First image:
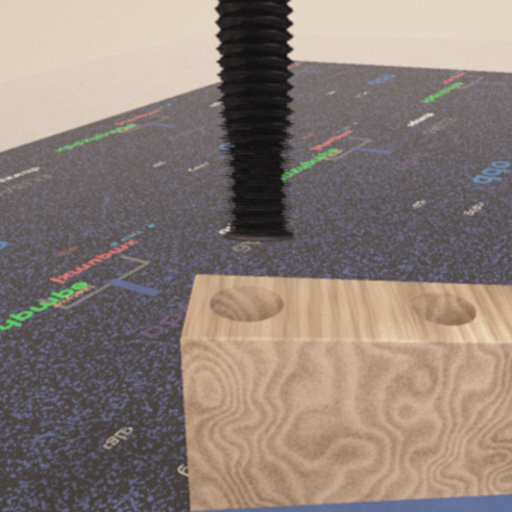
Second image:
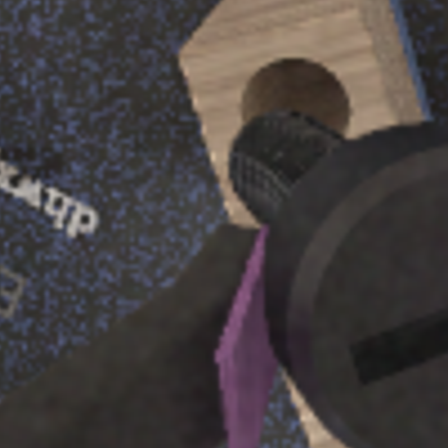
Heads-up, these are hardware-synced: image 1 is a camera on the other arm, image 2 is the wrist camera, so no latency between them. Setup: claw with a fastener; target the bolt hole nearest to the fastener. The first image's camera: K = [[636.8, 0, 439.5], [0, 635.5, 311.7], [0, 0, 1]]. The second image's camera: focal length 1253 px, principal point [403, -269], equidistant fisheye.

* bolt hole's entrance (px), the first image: [247, 303]
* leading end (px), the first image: [259, 238]
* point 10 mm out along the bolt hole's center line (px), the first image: [247, 273]
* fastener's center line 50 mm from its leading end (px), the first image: [255, 48]
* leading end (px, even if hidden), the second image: [282, 163]
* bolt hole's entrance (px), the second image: [295, 110]
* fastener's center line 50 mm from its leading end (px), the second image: [360, 230]
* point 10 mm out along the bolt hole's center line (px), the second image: [289, 126]
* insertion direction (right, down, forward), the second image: [0.02, 0.02, 1.00]
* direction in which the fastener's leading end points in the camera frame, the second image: [-0.30, 0.15, 0.94]
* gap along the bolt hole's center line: 21.4 mm
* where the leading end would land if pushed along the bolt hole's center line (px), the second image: [294, 127]
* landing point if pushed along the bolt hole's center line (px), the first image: [258, 305]

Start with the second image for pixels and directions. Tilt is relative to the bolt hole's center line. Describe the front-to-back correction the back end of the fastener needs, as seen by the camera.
Leaning away from the camera

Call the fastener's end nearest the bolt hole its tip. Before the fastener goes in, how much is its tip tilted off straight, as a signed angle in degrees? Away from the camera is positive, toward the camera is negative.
+13.7°

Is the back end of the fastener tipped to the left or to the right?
right

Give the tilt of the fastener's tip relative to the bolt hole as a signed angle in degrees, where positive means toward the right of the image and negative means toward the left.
-14.9°

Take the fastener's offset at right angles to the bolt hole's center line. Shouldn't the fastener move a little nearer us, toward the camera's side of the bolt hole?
Yes

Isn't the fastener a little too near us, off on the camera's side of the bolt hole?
No
